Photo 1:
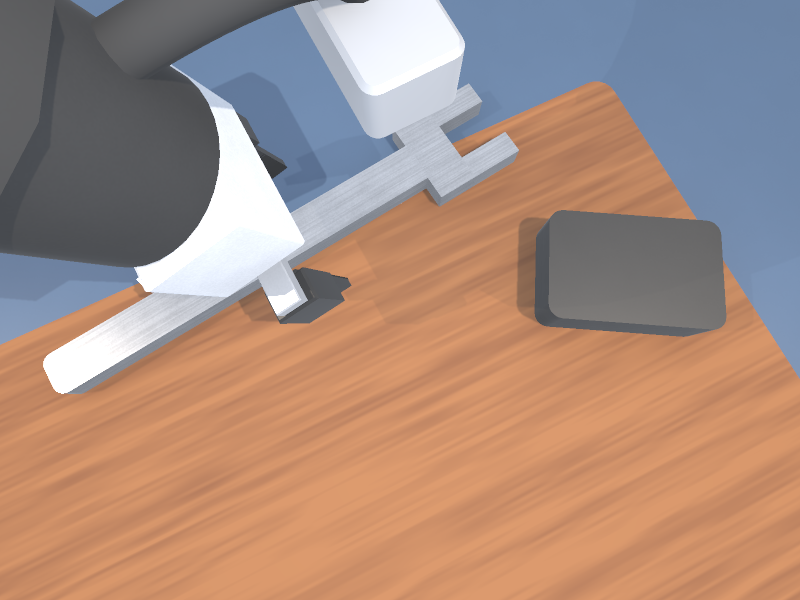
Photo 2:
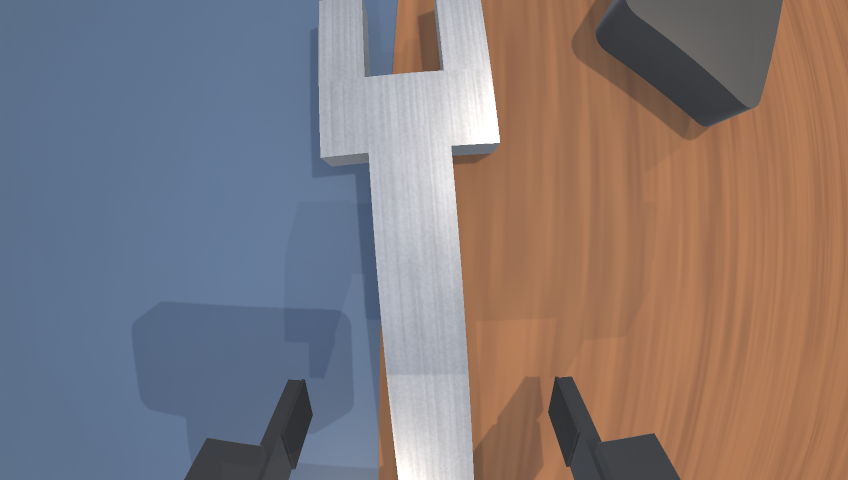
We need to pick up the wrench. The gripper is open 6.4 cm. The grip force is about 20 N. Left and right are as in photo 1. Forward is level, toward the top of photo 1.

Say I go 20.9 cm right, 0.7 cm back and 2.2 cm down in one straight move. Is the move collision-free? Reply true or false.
false
